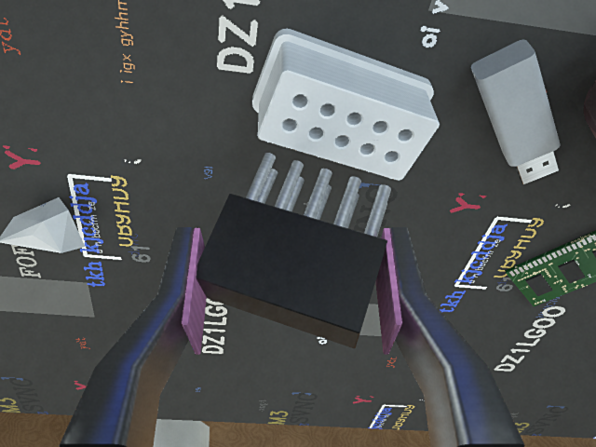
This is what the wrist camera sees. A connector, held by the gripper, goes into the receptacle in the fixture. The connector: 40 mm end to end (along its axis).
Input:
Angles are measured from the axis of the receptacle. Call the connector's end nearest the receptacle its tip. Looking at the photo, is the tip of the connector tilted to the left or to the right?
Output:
To the right.

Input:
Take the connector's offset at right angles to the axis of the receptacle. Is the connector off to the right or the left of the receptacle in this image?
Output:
The left

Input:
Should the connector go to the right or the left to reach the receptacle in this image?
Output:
The right

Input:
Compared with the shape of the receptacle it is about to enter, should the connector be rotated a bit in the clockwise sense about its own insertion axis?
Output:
Yes

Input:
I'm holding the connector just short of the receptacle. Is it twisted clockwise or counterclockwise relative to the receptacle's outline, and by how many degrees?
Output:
Counterclockwise, 20.3 degrees.

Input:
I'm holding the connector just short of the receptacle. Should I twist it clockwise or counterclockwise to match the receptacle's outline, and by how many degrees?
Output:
Clockwise, 20.3 degrees.

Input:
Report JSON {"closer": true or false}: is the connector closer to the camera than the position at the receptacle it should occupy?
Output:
{"closer": false}

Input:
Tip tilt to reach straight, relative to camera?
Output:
17.3° away from the camera.

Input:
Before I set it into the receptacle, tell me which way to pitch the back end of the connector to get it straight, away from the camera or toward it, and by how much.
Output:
Toward the camera by 17.3°

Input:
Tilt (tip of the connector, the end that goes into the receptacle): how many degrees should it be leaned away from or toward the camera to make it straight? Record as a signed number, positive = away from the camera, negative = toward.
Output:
17.3°
